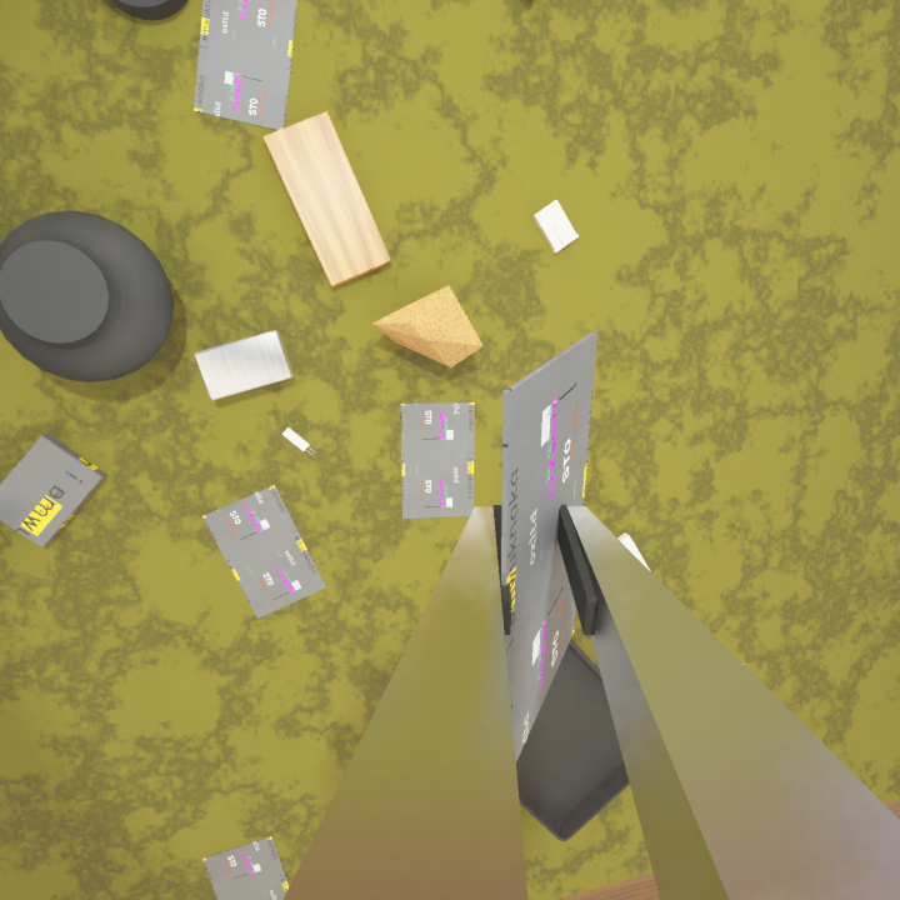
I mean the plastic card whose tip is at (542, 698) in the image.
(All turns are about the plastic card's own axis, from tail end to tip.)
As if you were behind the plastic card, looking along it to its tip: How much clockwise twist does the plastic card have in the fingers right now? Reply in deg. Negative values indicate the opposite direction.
25.4
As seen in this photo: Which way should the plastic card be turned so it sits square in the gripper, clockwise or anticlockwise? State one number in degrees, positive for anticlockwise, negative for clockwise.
25.4
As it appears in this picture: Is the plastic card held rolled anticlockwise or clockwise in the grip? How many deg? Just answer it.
Clockwise, 25.4°
